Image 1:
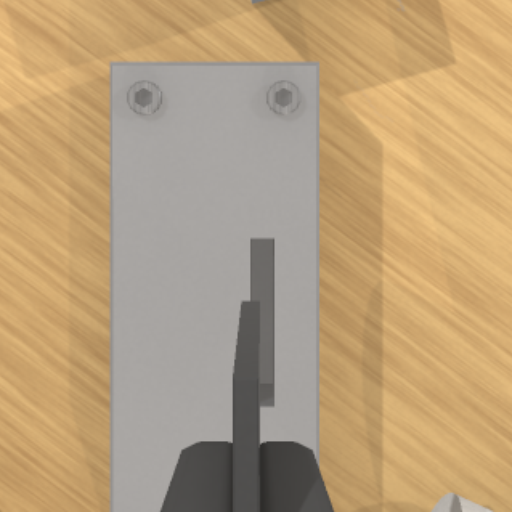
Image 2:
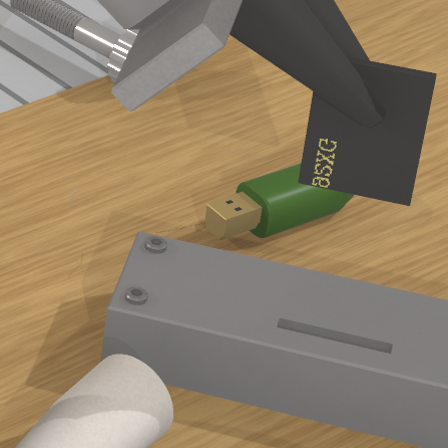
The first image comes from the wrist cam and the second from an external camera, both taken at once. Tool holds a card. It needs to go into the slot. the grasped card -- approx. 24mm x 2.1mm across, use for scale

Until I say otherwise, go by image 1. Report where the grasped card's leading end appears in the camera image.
(250, 407)
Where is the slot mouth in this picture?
(262, 322)
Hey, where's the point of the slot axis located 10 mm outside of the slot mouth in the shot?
(263, 337)
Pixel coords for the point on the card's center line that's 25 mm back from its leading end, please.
(247, 494)
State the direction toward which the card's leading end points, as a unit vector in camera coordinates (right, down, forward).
[0.02, -0.01, 1.00]
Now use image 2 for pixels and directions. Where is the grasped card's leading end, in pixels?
(354, 192)
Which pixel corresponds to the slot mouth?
(334, 335)
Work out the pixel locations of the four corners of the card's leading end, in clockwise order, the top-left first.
(299, 178), (410, 201), (409, 206), (297, 183)
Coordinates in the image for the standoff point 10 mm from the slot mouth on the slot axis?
(341, 300)
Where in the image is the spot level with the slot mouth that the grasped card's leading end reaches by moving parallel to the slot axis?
(327, 329)
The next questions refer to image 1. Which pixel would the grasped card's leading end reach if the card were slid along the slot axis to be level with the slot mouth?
(251, 334)
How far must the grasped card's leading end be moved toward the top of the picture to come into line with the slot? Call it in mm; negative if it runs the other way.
1.8
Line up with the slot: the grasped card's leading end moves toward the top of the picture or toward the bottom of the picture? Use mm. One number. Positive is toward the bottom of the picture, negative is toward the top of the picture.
-1.8
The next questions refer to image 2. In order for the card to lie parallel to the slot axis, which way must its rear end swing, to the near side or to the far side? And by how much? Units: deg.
0°
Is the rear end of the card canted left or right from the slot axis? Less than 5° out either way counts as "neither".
neither
